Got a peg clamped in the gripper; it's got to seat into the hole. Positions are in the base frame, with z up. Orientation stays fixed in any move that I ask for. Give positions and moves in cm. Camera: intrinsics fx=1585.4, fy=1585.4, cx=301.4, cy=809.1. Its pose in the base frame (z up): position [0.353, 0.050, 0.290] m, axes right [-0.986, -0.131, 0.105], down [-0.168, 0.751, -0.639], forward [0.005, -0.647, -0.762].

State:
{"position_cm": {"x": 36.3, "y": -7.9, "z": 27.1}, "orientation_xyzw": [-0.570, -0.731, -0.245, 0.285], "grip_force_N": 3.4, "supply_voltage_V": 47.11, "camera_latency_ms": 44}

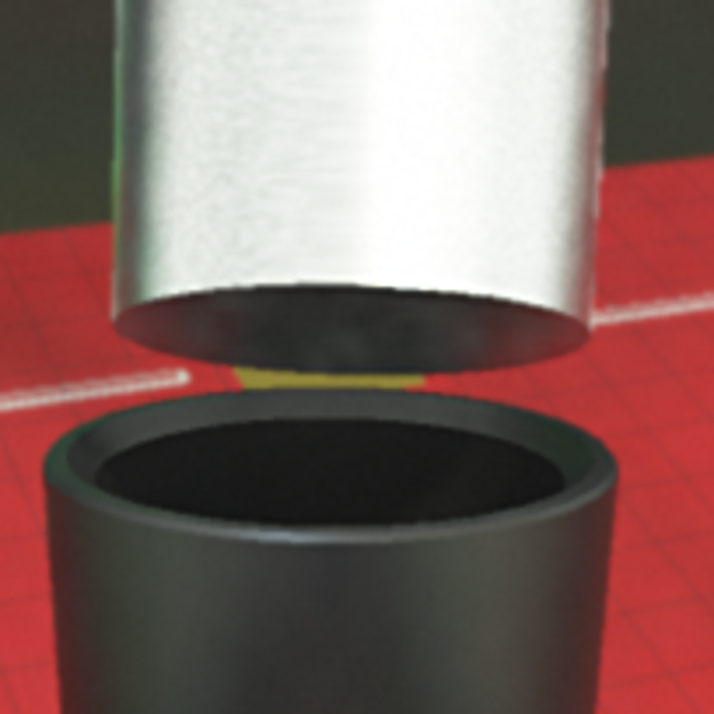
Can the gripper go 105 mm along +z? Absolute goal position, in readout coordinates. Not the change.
{"x": 36.3, "y": -7.9, "z": 37.6}
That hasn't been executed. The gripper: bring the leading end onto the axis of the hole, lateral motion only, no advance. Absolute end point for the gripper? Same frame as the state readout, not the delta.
{"x": 36.4, "y": -8.1, "z": 27.0}
